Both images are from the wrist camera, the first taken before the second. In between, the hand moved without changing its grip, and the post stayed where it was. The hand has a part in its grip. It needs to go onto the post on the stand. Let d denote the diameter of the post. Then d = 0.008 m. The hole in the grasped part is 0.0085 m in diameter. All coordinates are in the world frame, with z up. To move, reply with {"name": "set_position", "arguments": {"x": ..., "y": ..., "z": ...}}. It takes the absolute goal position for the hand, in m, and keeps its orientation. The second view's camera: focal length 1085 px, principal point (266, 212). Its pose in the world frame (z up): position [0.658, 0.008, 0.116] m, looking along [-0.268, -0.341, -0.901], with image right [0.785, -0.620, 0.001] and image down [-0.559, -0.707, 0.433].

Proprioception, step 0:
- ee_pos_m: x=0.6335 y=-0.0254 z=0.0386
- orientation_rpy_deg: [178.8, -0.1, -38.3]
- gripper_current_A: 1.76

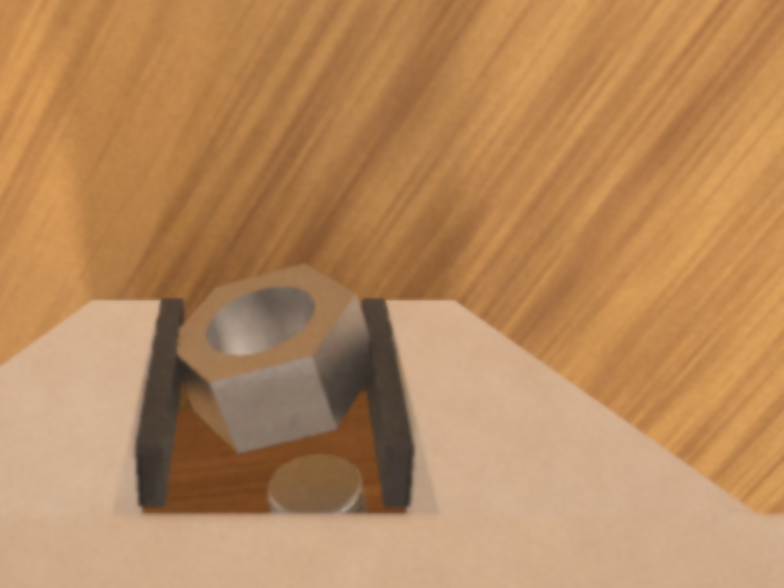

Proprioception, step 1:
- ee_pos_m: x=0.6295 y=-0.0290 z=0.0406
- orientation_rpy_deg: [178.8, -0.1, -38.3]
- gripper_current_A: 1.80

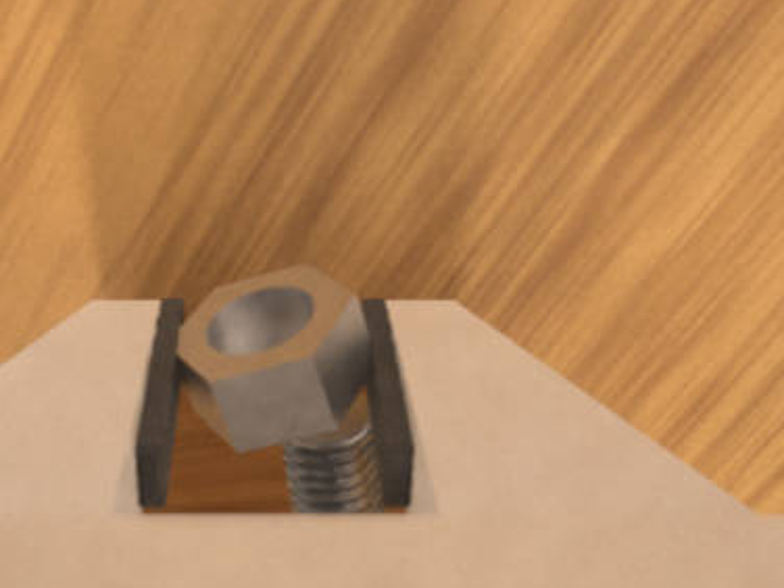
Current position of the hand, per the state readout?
x=0.6295 y=-0.0290 z=0.0406
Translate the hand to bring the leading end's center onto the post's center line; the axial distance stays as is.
{"name": "set_position", "arguments": {"x": 0.6319, "y": -0.0304, "z": 0.0389}}
